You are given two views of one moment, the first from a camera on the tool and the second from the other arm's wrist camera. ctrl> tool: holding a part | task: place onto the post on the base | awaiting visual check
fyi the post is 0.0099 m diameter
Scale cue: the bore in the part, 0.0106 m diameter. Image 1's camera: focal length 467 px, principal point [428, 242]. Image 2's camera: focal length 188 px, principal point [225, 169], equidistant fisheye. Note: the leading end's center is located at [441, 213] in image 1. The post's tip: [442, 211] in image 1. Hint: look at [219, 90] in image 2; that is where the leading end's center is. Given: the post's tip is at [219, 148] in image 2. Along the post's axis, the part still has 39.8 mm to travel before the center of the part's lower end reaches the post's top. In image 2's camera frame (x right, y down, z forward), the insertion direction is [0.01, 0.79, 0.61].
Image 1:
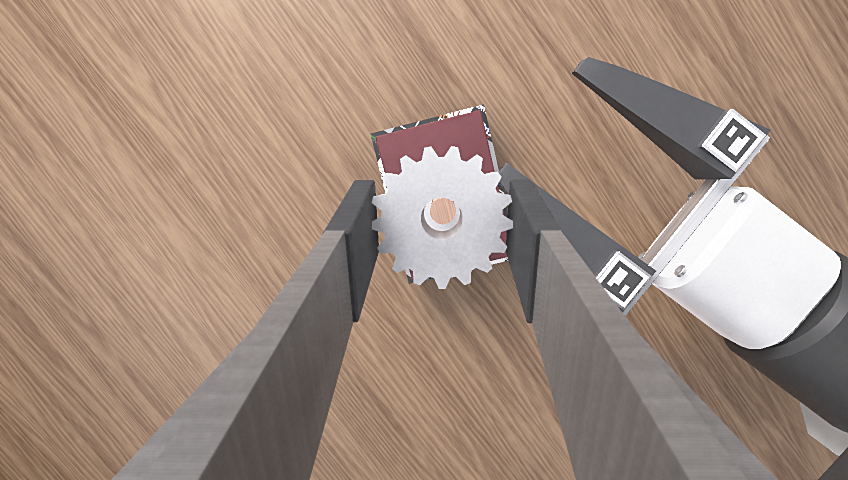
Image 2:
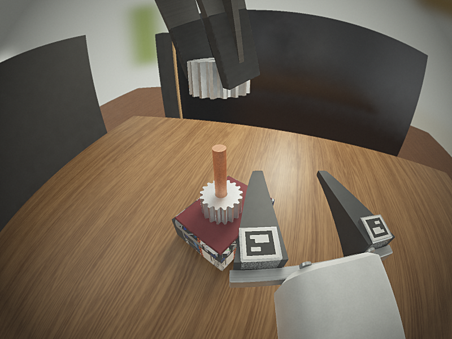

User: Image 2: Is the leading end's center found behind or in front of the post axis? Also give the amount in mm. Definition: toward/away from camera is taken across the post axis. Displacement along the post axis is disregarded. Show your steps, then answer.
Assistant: Leading end at [219, 90], post at [219, 148]
Gap along the axis ≈ 39.8 mm
Pushed straight on, it lands at [221, 146]
Its miss has a component of 1.1 px away from the viewer
Scale that way ≈ 0.74 px/mm
Offset = 1.1 / 0.74 = 1.5 mm
=> 1.5 mm behind
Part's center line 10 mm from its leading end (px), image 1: [441, 215]
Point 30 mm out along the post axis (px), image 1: [443, 217]
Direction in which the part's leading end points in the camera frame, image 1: [0.03, -0.13, 0.99]
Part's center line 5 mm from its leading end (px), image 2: [219, 83]
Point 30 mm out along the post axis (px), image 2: [217, 106]
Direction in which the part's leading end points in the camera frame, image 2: [0.01, 0.79, 0.61]
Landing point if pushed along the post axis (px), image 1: [442, 205]
